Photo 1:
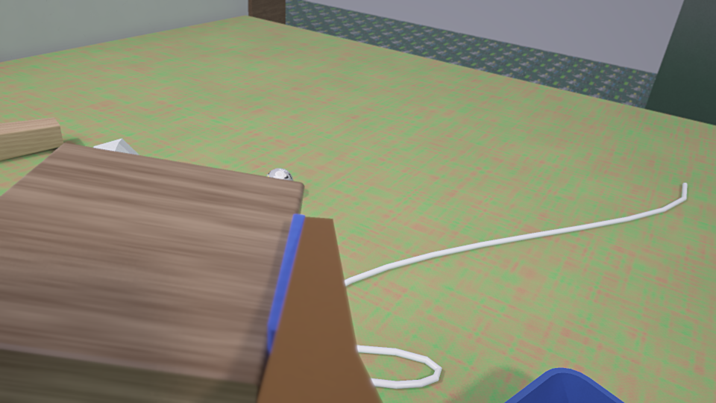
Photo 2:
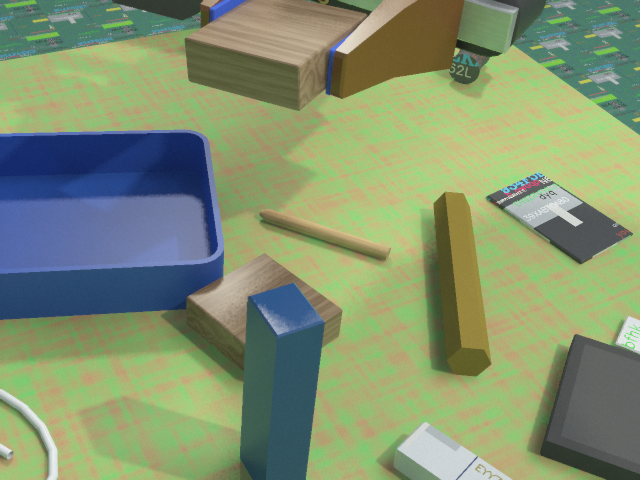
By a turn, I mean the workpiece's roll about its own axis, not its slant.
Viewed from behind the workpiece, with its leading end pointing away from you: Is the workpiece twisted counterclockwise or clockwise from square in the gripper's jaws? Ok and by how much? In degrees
clockwise, 5.8°
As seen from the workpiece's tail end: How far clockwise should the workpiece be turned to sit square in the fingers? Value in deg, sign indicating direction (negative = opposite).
-5.8
